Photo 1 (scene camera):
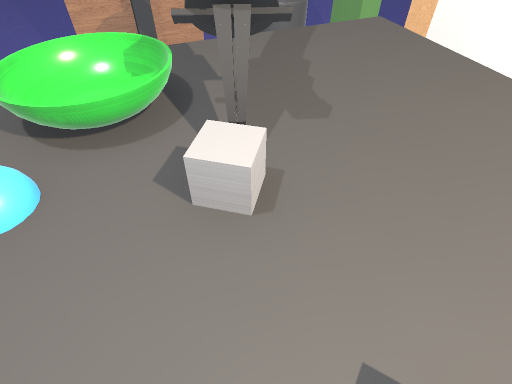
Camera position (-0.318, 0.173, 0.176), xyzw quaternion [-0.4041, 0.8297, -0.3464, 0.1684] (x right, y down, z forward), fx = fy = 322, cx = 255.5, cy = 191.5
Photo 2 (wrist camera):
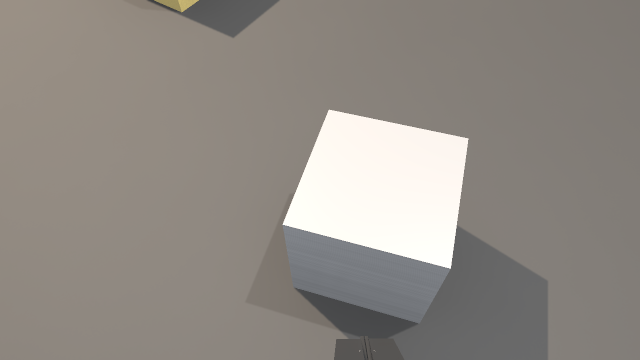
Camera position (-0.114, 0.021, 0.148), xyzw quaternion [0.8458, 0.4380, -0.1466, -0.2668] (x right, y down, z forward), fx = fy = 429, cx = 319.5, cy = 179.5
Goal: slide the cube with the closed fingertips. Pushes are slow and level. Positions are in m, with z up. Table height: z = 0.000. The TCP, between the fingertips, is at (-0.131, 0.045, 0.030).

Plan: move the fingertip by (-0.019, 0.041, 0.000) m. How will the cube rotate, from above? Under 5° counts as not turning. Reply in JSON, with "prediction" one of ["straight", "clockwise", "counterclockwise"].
{"prediction": "counterclockwise"}
